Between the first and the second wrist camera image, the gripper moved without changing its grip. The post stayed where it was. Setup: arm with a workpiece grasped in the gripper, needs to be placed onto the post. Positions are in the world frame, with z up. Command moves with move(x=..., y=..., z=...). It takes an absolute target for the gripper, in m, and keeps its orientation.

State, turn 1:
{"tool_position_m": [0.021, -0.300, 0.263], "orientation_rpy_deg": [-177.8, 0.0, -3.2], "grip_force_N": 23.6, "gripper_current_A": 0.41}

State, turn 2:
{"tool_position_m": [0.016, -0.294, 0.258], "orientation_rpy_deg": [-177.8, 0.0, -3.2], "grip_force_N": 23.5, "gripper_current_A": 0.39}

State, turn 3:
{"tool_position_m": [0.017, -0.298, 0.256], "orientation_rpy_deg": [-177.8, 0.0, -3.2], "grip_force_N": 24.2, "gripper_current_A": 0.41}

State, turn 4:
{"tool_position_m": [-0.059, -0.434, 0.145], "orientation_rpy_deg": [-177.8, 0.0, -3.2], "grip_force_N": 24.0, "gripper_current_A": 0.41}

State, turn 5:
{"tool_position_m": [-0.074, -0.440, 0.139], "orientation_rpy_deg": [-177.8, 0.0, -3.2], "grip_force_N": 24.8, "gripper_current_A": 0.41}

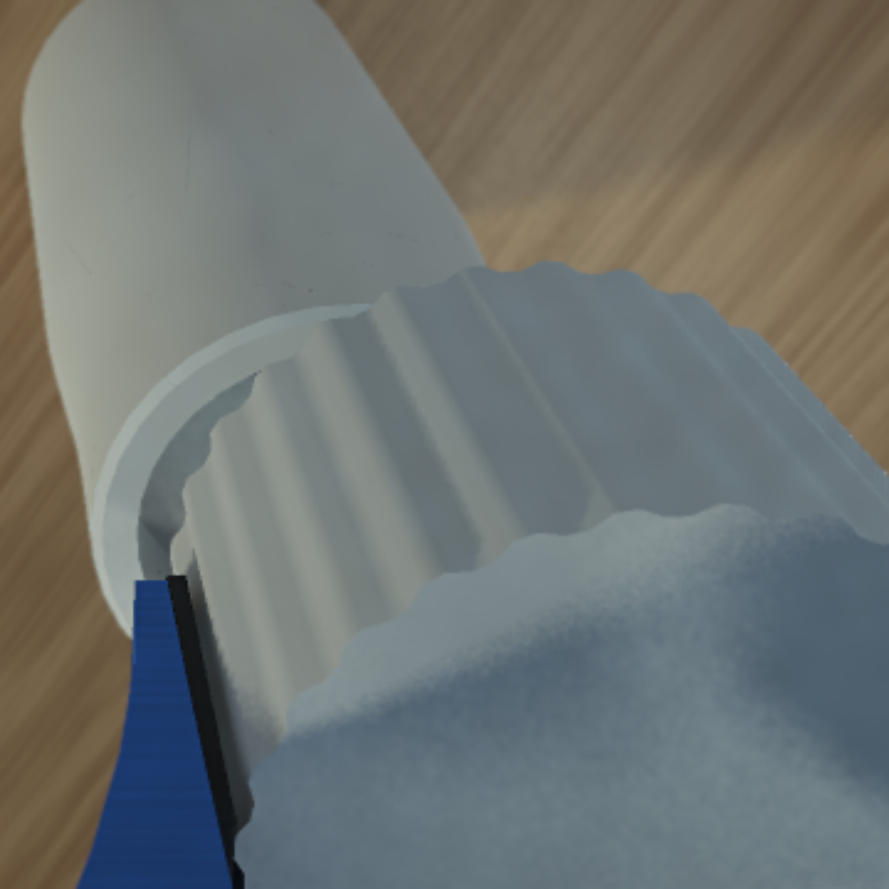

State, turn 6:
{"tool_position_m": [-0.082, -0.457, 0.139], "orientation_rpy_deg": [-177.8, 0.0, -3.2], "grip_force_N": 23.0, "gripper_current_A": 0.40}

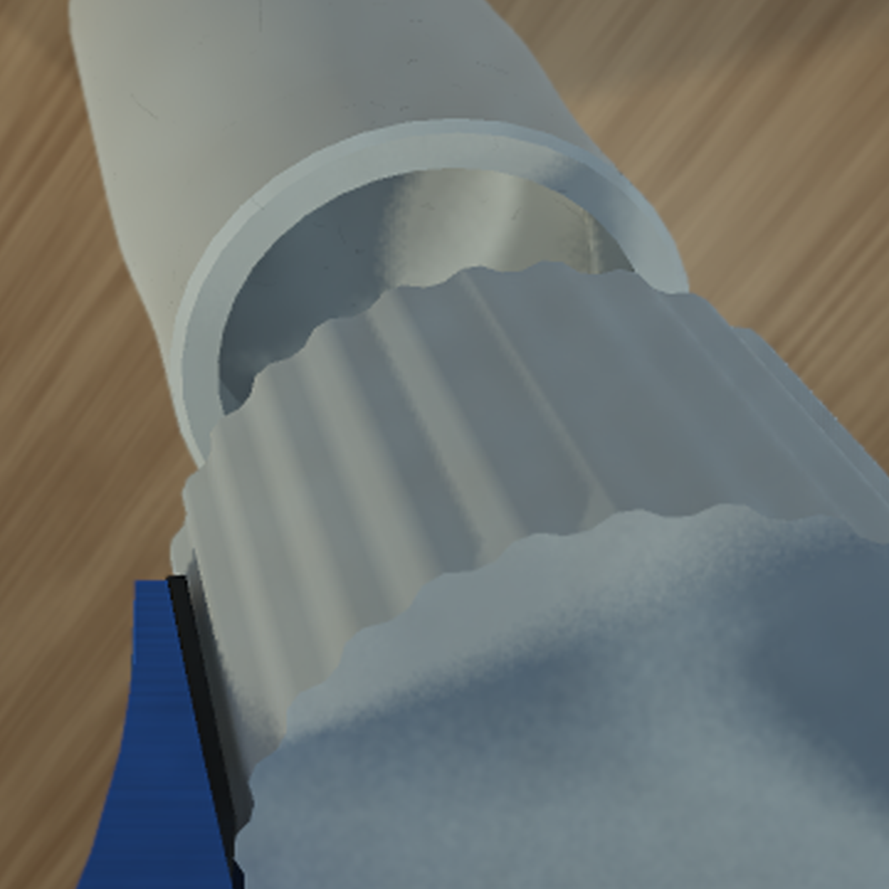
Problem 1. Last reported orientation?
[-177.8, 0.0, -3.2]
